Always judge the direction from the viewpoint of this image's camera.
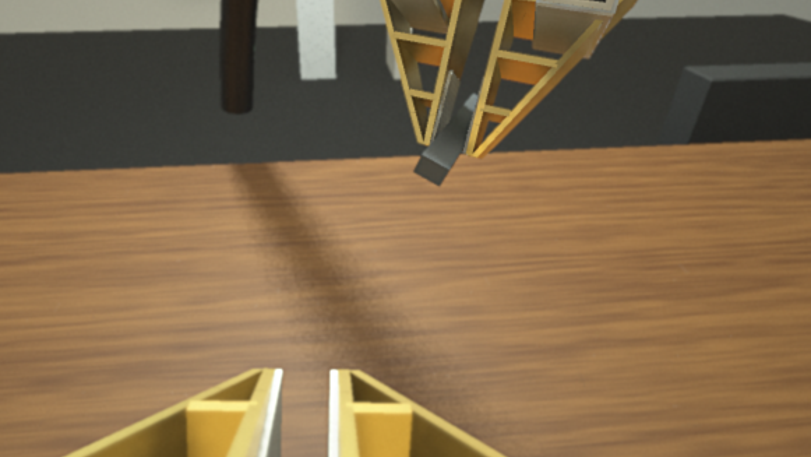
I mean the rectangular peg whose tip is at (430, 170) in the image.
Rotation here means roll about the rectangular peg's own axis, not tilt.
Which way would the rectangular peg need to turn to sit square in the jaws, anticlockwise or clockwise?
anticlockwise
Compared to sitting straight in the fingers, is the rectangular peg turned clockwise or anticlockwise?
clockwise
